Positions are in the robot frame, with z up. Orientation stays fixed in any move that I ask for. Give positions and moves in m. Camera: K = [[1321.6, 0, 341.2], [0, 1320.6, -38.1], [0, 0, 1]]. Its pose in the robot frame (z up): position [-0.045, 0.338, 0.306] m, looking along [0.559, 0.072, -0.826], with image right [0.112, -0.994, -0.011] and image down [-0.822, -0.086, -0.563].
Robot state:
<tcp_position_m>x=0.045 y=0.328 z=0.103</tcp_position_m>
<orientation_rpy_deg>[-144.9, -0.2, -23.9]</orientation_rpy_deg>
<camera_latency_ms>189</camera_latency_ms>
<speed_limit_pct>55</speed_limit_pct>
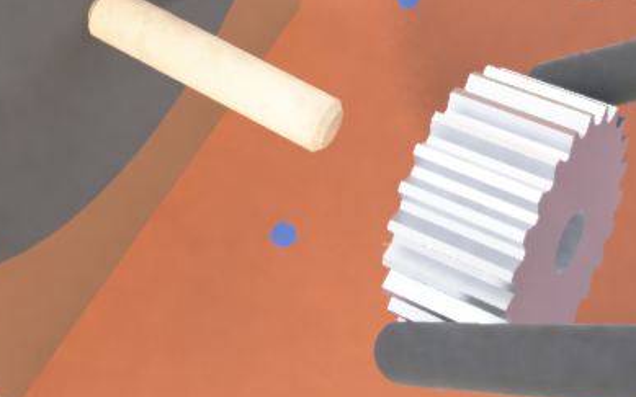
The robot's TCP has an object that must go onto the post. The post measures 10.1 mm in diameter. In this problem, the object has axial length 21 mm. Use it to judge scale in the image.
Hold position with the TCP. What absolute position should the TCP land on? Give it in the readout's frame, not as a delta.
x=0.045 y=0.328 z=0.103
